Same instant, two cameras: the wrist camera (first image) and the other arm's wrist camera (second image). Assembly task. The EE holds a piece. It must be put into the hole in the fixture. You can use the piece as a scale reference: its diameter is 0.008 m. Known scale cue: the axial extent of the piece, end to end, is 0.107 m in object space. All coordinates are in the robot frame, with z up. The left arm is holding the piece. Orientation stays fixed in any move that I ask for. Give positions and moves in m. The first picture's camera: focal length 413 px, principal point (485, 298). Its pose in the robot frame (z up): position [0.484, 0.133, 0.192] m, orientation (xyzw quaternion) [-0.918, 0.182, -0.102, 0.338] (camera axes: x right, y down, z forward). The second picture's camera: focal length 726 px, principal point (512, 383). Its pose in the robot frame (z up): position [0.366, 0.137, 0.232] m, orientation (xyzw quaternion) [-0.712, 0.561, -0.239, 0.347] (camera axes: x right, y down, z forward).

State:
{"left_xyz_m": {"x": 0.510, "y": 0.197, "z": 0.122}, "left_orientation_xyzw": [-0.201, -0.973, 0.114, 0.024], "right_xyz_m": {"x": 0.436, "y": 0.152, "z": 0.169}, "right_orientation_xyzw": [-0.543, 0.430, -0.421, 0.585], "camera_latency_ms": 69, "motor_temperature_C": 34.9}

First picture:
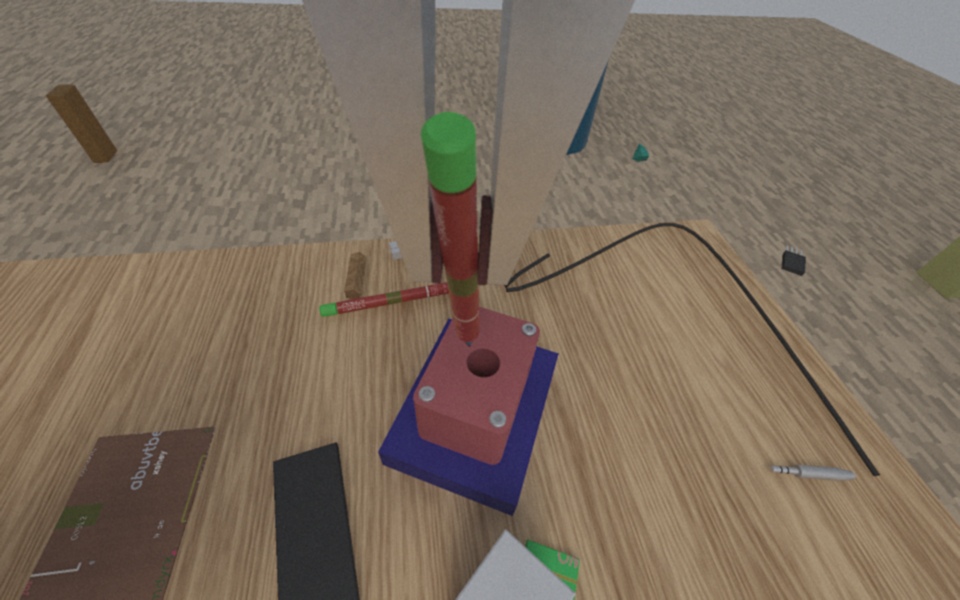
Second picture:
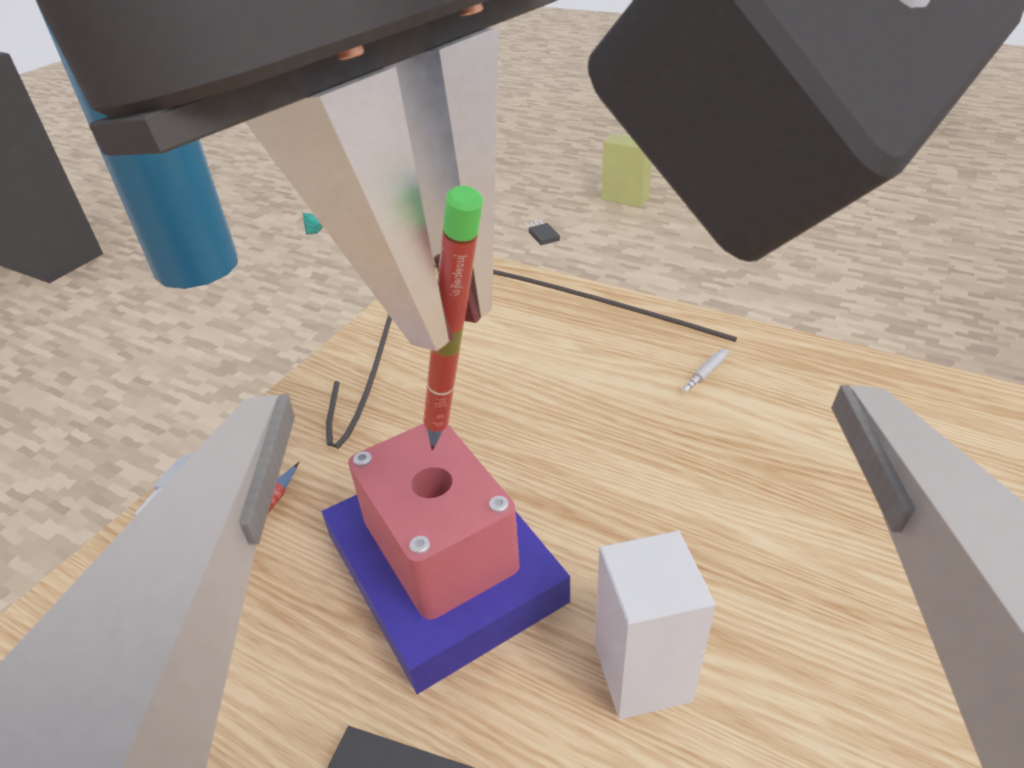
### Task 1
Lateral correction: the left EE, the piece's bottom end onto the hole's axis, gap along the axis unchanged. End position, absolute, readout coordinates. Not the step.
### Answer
{"x": 0.522, "y": 0.205, "z": 0.122}
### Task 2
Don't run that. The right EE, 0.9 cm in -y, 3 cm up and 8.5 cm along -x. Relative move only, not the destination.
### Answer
{"x": -0.085, "y": -0.009, "z": 0.030}
